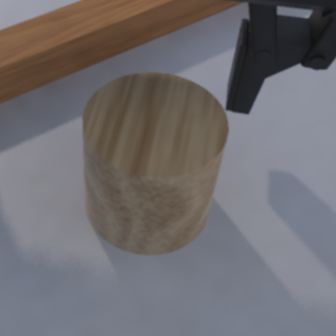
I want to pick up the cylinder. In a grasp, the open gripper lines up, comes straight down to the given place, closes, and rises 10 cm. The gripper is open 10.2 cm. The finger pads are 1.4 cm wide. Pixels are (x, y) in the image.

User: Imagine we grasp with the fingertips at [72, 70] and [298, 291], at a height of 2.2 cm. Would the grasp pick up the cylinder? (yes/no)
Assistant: yes
